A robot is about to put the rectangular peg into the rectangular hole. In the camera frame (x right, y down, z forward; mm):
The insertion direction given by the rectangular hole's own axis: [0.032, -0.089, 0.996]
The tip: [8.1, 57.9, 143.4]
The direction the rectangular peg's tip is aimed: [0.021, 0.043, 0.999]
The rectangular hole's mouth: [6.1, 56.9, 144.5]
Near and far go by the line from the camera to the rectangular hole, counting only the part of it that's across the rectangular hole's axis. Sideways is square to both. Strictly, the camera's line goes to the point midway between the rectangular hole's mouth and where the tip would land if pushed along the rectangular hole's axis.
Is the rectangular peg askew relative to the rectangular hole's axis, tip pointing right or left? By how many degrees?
Left, 1°
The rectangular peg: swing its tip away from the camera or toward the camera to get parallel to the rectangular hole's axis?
Toward
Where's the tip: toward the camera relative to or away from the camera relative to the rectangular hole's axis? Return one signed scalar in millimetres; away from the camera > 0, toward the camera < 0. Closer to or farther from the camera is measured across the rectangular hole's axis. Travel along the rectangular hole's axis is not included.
1.0
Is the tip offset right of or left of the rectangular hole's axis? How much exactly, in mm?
Right, 1.9 mm
